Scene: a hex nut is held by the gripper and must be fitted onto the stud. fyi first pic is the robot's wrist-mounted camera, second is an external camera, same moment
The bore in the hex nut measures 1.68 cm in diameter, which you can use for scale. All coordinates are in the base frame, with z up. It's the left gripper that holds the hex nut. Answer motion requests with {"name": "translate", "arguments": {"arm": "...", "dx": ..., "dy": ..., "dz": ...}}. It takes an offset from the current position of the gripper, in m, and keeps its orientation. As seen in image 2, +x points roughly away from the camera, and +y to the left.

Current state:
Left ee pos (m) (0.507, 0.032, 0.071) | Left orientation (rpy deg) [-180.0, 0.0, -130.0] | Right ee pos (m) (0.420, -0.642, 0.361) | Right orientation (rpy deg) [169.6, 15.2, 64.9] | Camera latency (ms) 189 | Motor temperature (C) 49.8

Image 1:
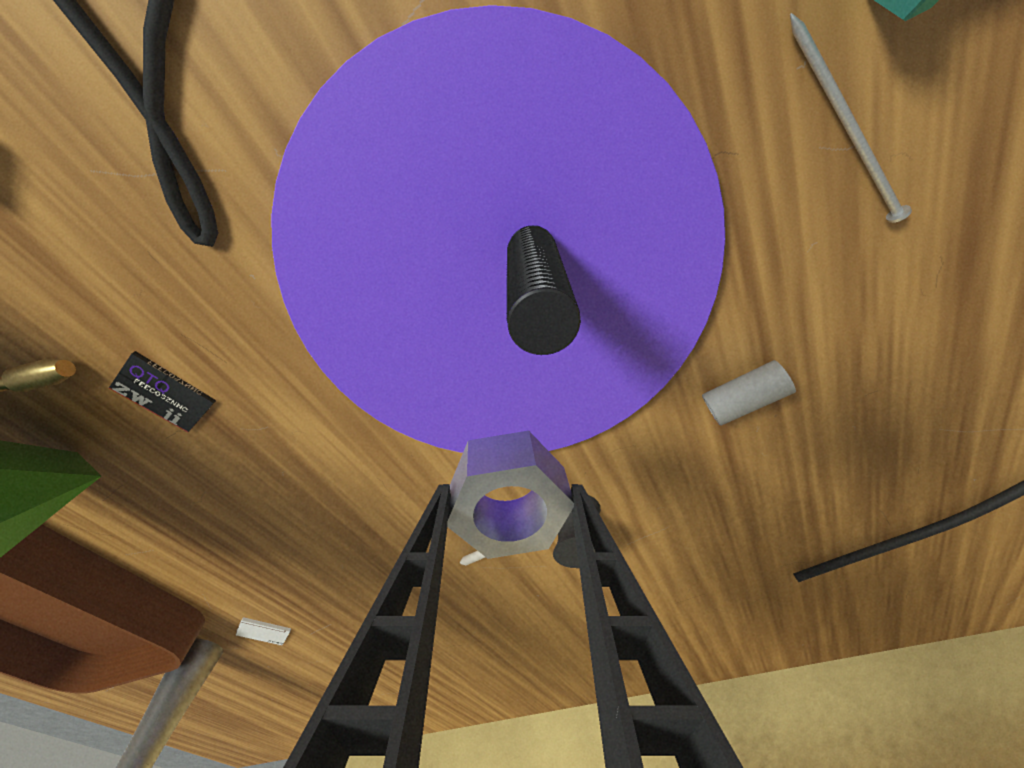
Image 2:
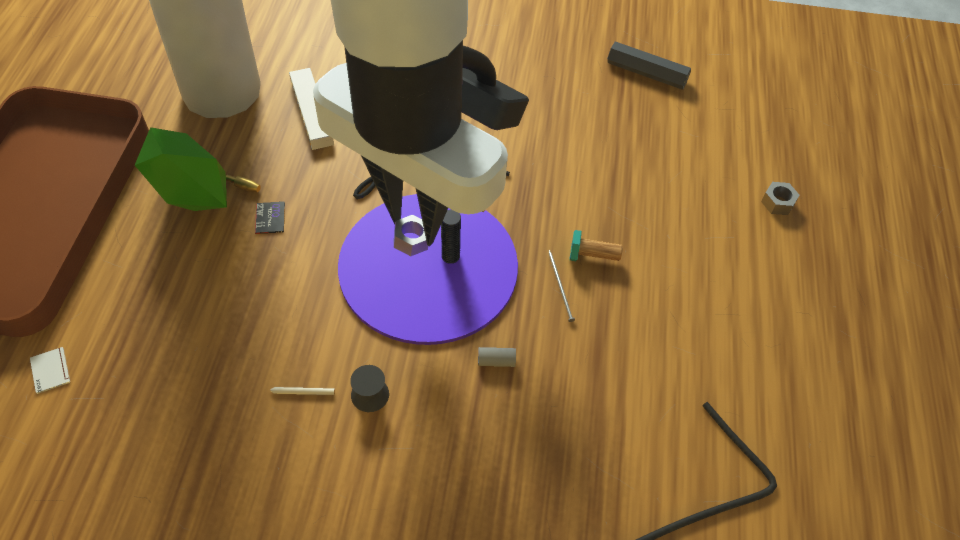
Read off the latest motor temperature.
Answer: 49.8 C
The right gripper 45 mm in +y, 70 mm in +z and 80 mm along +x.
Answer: {"name": "translate", "arguments": {"arm": "right", "dx": 0.080, "dy": 0.045, "dz": 0.070}}
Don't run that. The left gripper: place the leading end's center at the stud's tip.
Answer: {"name": "translate", "arguments": {"arm": "left", "dx": 0.026, "dy": -0.032, "dz": -0.005}}
